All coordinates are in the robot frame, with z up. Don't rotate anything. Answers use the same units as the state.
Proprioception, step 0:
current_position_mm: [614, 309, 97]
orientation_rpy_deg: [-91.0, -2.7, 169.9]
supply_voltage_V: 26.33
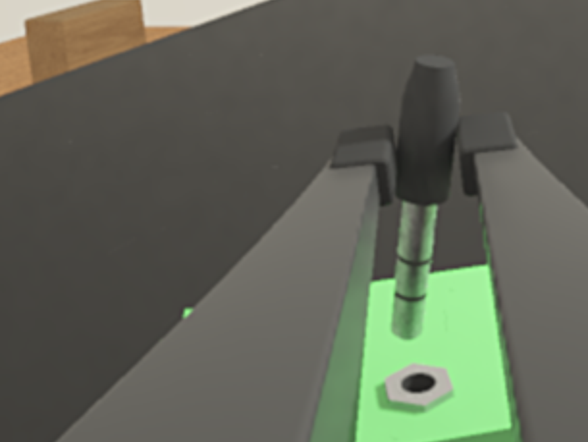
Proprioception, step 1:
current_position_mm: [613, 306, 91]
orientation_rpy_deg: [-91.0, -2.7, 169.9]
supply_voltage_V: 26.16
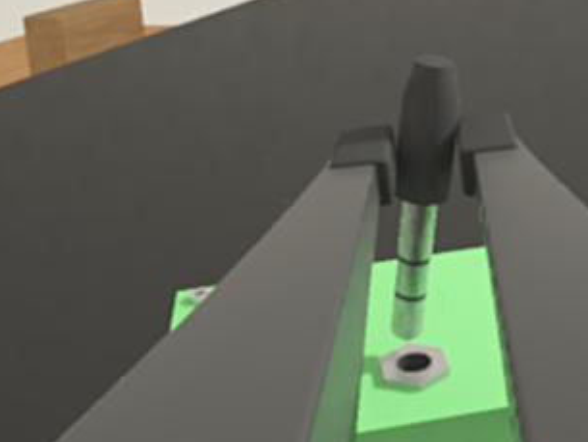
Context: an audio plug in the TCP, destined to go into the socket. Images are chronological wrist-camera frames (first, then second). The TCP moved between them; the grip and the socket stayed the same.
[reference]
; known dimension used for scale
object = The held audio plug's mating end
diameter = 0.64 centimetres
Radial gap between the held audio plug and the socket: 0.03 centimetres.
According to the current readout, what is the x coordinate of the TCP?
613
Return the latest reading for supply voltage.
26.16 V
